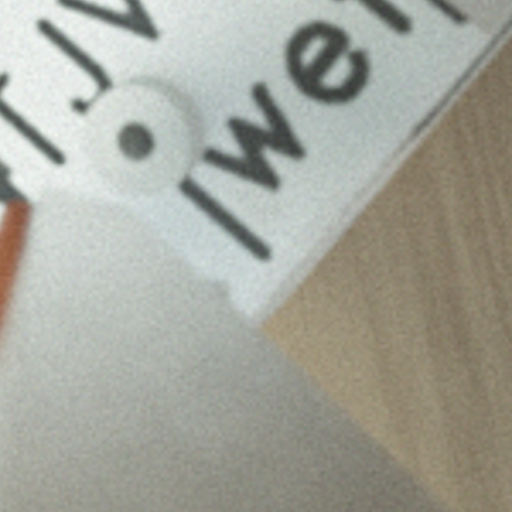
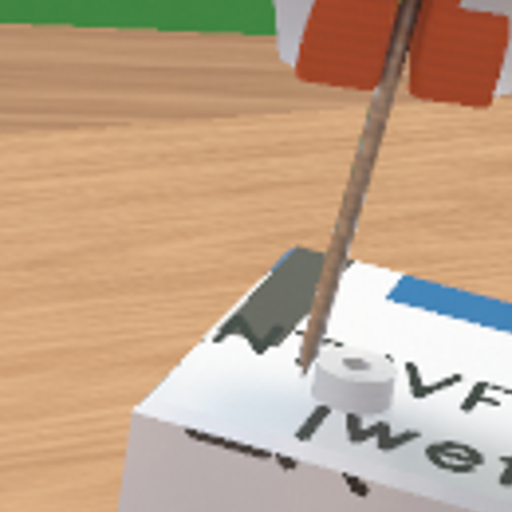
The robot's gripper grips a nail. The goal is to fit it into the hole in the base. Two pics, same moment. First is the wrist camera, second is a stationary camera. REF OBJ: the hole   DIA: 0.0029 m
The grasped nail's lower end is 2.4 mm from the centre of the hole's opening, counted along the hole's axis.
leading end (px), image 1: (229, 285)
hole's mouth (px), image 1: (135, 141)
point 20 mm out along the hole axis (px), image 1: (18, 212)
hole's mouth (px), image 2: (356, 364)
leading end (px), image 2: (302, 377)
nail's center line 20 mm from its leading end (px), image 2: (359, 178)
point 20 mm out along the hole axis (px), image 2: (391, 171)
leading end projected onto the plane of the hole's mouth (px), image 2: (298, 401)
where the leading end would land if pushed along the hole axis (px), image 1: (240, 275)
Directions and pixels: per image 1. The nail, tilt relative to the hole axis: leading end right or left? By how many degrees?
Hard to tell from this view: somewhere between 25° left and 9° right. I'd look again from closer, or from another side.
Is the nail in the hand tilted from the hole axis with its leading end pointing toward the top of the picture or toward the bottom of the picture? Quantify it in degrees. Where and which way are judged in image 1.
Hard to tell from this view: somewhere between 13° up and 20° down. A closer look or another angle would help.
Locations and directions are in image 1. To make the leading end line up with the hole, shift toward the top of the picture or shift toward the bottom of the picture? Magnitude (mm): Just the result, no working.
9 mm up
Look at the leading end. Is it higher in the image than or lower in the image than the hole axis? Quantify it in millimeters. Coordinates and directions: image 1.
9 mm lower
